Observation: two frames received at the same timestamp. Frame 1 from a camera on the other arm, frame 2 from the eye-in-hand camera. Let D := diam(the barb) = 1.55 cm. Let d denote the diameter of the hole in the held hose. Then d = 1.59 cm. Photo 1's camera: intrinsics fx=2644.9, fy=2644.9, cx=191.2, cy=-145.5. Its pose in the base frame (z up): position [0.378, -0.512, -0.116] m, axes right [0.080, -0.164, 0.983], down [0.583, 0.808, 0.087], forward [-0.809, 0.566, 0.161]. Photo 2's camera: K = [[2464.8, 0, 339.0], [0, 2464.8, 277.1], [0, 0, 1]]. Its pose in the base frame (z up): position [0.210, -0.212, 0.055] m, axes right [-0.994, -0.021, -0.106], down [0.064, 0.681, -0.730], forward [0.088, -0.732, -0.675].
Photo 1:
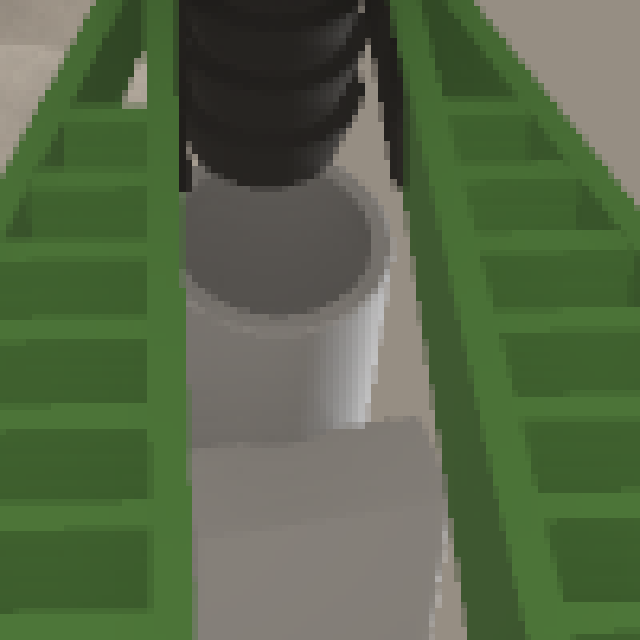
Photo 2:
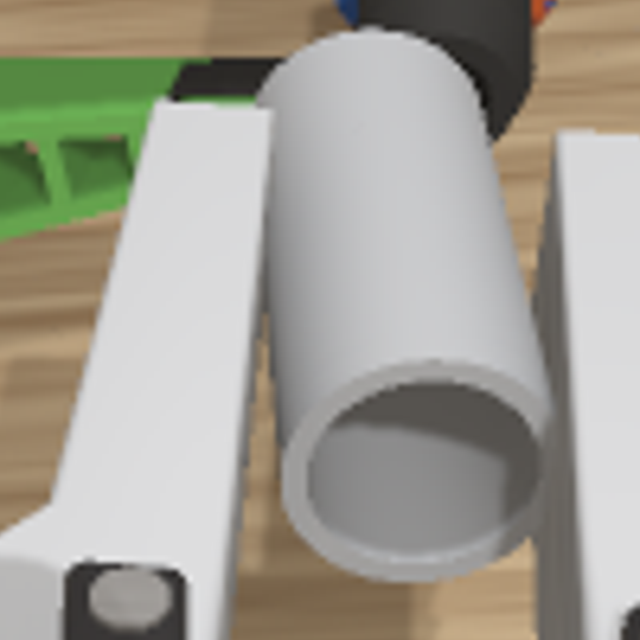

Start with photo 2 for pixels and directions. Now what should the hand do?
Tilt the held hose's tail end 7 degrees left, pivoting on its leading end. Shift the held hose 6.5 mm right. Then slide it straight on.

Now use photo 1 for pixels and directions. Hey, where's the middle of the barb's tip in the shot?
(263, 137)

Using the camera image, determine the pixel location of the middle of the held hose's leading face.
(272, 236)

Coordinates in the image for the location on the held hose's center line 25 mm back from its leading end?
(252, 421)

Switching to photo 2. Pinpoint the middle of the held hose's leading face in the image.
(365, 131)

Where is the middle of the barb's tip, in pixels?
(444, 99)

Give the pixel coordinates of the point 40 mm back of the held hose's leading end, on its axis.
(417, 437)

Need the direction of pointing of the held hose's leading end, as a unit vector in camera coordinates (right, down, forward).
[-0.08, -0.57, 0.82]

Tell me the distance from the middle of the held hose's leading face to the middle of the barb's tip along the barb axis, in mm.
4.7 mm

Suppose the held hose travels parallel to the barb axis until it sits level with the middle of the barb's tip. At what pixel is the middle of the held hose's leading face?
(366, 102)

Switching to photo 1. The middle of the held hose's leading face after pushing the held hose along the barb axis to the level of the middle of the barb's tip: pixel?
(275, 192)
